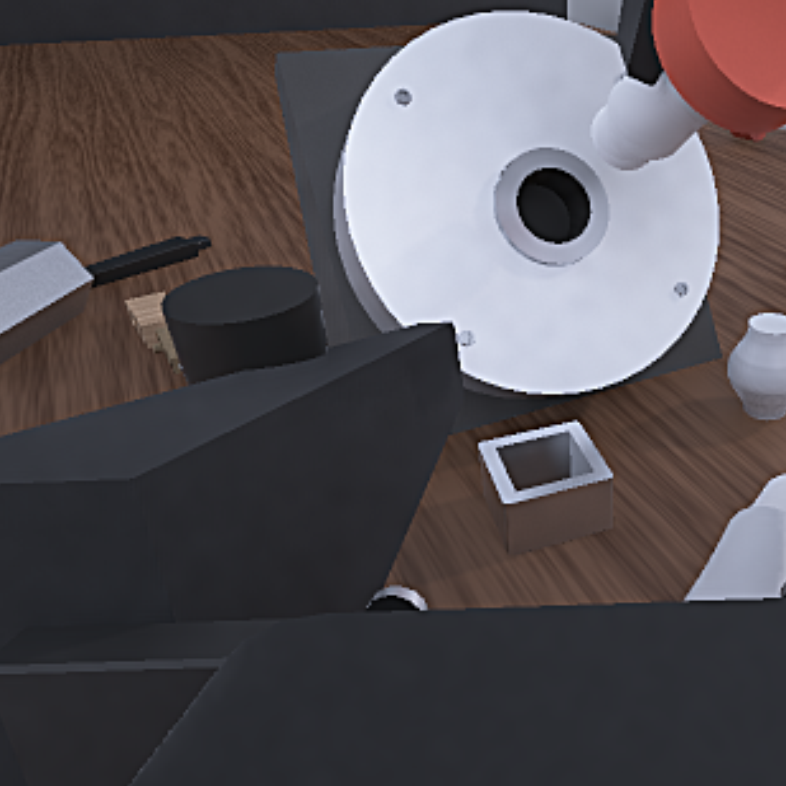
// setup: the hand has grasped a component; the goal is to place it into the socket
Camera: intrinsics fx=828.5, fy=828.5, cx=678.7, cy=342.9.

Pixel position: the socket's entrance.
(554, 205)

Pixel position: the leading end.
(622, 138)

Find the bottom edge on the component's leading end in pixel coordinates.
(622, 169)

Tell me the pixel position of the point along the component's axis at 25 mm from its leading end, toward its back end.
(664, 102)

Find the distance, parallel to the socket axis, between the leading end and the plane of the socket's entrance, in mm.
17 mm

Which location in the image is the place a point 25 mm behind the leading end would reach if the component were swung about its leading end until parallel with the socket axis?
(665, 103)

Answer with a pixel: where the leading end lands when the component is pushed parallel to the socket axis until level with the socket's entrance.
(597, 157)

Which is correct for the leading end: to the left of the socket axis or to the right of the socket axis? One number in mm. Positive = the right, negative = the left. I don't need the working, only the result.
12

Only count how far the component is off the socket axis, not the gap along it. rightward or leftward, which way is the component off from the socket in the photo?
rightward

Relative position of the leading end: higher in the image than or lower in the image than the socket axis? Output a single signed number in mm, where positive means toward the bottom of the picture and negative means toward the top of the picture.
-15
